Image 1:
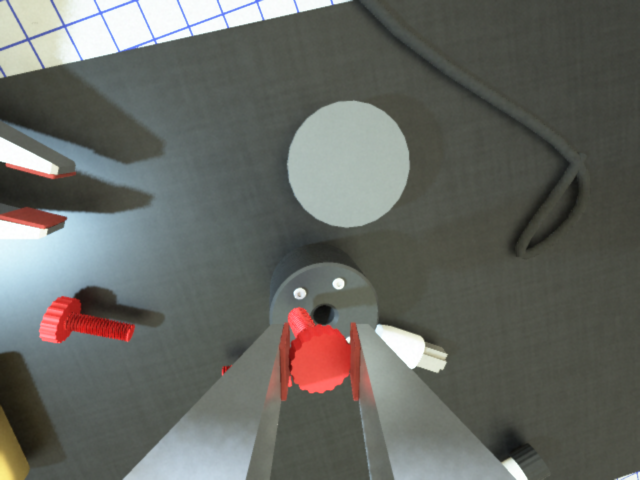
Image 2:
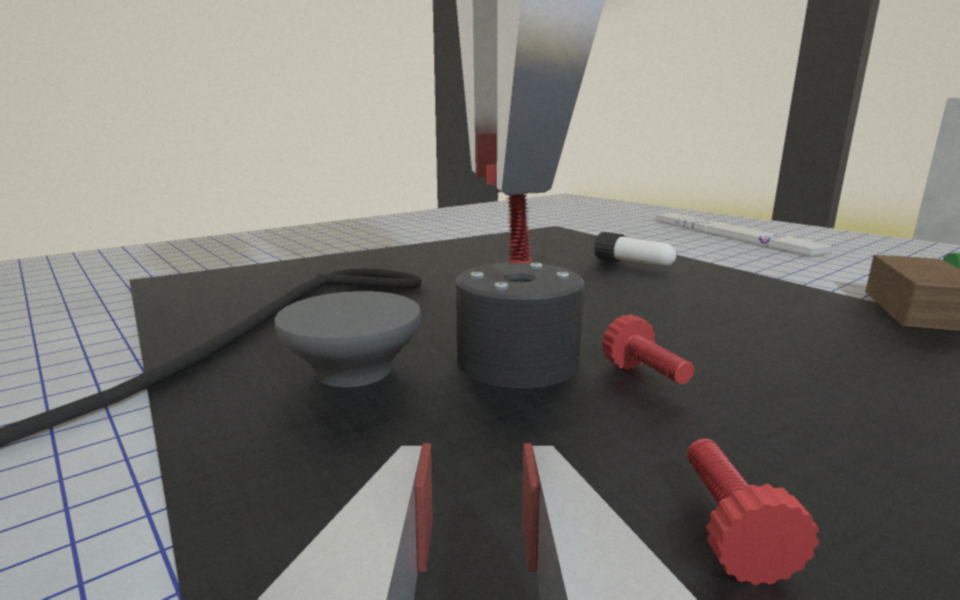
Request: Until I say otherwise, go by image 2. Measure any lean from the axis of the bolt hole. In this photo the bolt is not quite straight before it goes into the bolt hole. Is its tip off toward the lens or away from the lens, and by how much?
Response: Toward the lens, 9°
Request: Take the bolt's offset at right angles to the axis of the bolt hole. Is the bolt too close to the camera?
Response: Yes.
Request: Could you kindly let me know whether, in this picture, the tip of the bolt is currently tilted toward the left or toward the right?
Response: The tip is tilted toward the right.
